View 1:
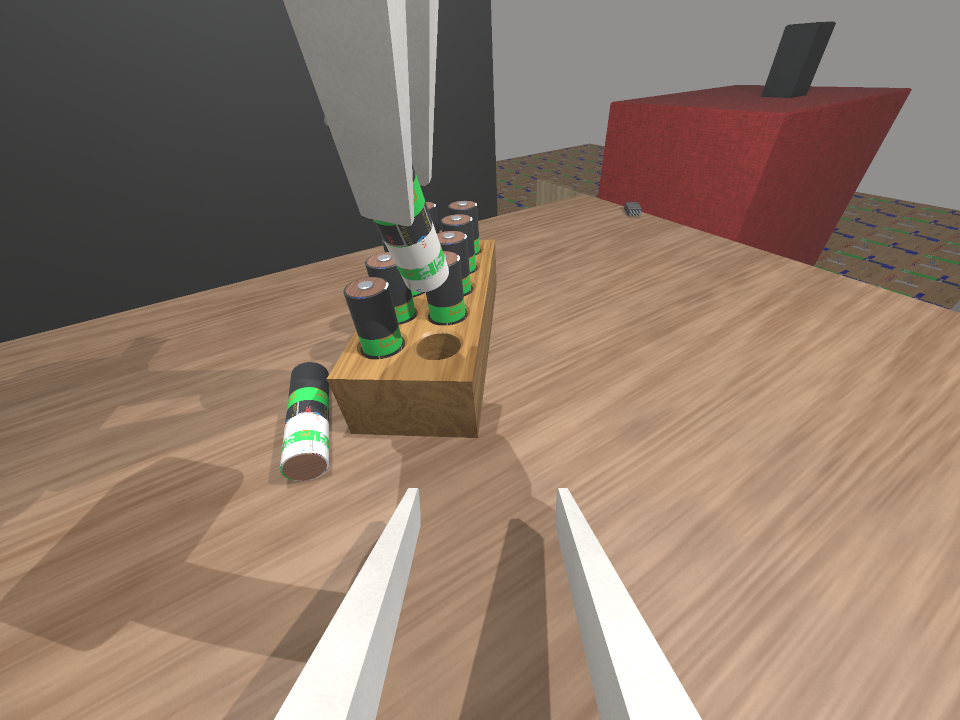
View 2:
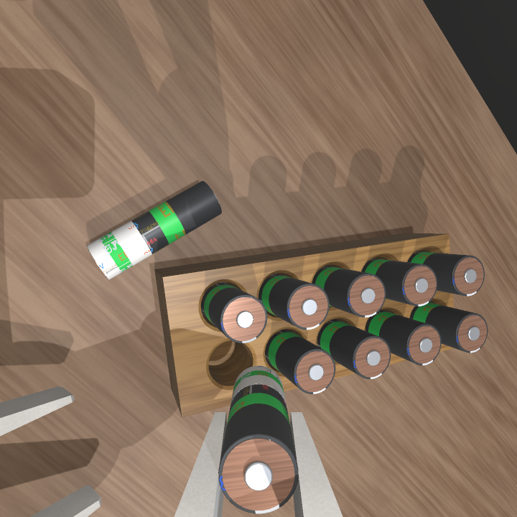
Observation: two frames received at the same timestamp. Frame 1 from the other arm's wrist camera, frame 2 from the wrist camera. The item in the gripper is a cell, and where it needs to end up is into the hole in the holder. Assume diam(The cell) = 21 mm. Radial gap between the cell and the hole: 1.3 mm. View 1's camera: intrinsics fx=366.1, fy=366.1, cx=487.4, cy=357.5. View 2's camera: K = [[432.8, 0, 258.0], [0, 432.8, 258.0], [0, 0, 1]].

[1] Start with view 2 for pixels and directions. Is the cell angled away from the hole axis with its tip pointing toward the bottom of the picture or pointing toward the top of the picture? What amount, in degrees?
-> Down, 3°

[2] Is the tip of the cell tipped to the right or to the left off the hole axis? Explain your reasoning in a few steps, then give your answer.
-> Tip at [258, 390]
50 mm back along its center line: [258, 441]
If it were straight, that would be at [309, 446]
The difference has a component of 48.6 px to the left
At about 3.04 px/mm, that's 48.6 / 3.04 = 16.0 mm
Its back end leans asin(16.0 / 50) = 19° that way, so its tip points to the right
Final answer: Right

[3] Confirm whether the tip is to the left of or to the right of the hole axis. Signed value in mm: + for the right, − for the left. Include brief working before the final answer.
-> Tip at [258, 390], hole at [231, 364]
Gap along the axis ≈ 38.7 mm
Pushed straight in, it lands at [234, 363]
Its miss has a component of 2.0 px to the right
Scale that way ≈ 1.92 px/mm
Offset = 2.0 / 1.92 = 1.0 mm
Final answer: 1.0

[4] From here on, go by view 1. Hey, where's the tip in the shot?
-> [427, 275]

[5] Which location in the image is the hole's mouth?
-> [438, 344]

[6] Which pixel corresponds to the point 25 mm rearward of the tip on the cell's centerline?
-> [408, 231]

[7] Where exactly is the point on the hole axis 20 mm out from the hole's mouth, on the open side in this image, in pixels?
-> [432, 311]

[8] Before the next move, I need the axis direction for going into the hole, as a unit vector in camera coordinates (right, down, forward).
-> [0.05, 0.77, 0.63]

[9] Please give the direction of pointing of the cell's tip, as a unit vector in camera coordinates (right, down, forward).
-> [0.17, 0.53, 0.83]

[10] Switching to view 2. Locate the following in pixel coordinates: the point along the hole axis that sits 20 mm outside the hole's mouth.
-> [243, 376]

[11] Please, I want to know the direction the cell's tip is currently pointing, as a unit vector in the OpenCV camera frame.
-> [0.00, -0.01, 1.00]

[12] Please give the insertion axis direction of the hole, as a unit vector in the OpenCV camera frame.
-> [-0.32, -0.07, 0.94]

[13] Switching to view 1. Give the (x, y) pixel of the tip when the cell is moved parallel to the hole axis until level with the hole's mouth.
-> [438, 342]

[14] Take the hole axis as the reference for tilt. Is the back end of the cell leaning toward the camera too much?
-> Yes

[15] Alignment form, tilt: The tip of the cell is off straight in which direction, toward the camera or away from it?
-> The tip is off straight by 16° away from the camera.
